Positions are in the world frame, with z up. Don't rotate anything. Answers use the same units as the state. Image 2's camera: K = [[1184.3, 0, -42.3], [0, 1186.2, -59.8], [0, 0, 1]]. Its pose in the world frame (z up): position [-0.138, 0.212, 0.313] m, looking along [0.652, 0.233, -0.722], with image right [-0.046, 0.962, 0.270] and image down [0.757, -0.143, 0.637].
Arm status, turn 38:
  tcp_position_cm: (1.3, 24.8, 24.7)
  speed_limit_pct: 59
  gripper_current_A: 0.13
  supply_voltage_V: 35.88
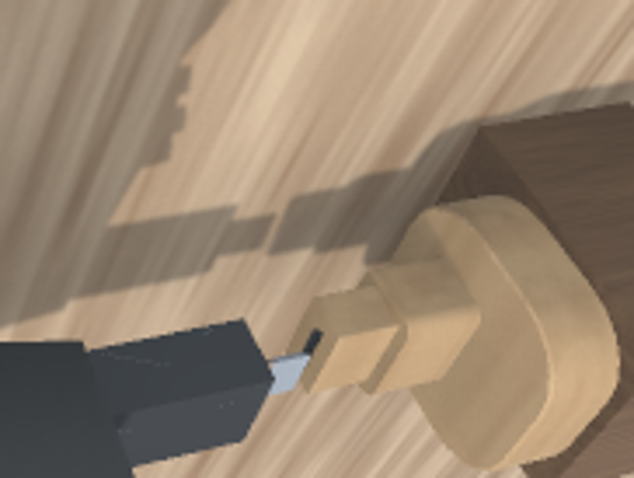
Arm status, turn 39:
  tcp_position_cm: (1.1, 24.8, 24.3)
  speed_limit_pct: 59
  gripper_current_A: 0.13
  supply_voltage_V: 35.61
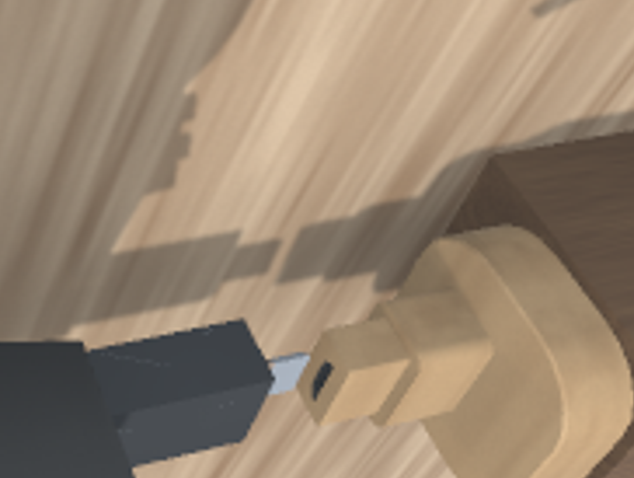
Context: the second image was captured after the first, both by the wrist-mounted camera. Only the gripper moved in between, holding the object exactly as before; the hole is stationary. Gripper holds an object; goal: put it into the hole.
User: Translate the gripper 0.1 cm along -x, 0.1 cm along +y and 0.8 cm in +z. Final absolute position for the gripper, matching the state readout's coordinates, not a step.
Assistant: (1.0, 24.9, 25.1)

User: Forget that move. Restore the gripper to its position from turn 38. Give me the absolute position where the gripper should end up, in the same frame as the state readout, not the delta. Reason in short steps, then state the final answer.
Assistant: Now at (1.1, 24.8, 24.3)
Move by (0.2, 0.0, 0.4)
x: 1.1 + 0.2 = 1.3
y: 24.8 + 0.0 = 24.8
z: 24.3 + 0.4 = 24.7
So: (1.3, 24.8, 24.7)

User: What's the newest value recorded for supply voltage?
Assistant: 35.61 V

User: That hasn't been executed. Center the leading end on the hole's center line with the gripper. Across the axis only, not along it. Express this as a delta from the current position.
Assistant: (0.1, 0.0, 0.2)
